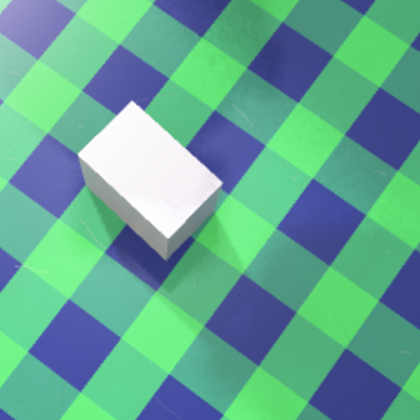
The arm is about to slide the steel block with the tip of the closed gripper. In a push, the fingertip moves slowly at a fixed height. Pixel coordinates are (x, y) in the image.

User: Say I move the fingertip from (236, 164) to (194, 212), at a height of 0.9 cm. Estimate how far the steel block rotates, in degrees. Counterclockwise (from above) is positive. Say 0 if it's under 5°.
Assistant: -25
